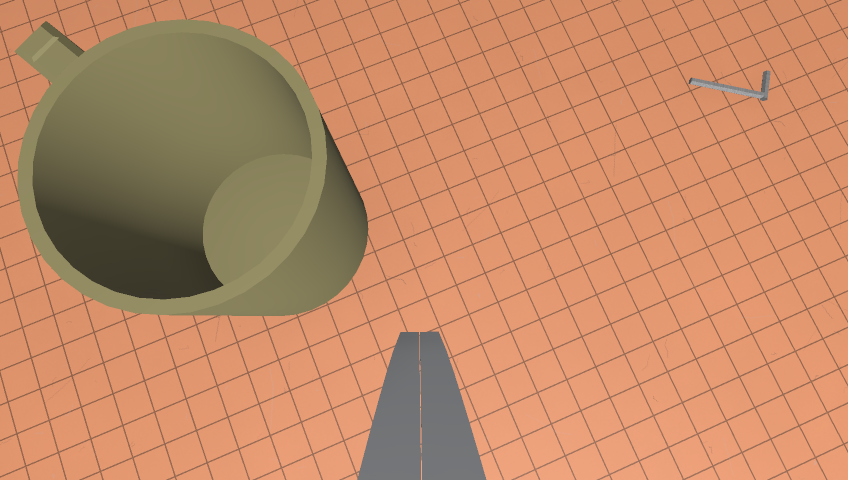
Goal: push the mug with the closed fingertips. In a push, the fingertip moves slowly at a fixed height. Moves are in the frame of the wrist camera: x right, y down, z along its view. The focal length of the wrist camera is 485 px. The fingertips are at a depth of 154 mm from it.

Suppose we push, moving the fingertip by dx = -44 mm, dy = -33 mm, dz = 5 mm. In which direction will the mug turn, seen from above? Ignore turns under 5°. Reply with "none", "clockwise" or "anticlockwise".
none

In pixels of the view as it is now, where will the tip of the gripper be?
(284, 236)

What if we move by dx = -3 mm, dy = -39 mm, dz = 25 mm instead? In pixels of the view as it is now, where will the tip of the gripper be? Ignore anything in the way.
(411, 219)

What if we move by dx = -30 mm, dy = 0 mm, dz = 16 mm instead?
(333, 329)
